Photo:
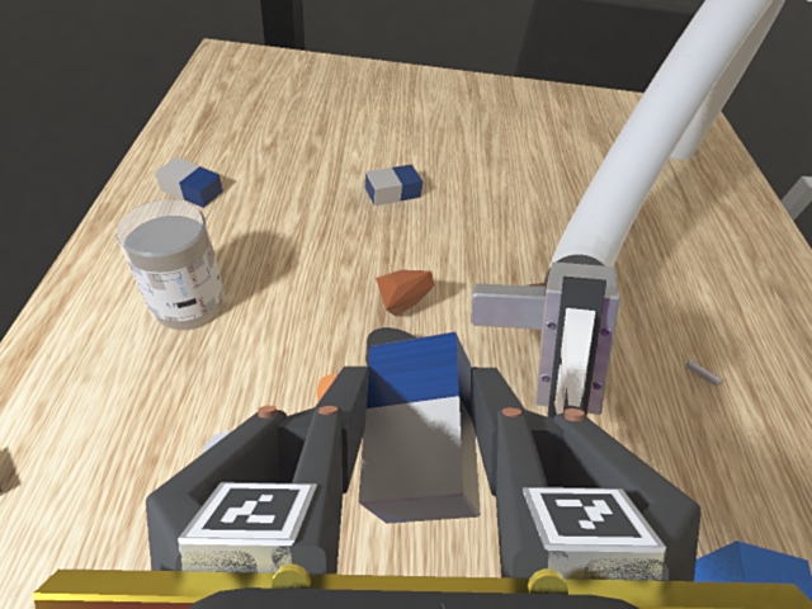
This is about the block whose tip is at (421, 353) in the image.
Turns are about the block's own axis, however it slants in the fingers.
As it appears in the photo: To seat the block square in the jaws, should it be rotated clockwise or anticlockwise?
Clockwise
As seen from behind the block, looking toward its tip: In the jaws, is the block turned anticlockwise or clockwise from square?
Anticlockwise
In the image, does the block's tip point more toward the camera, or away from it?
Away
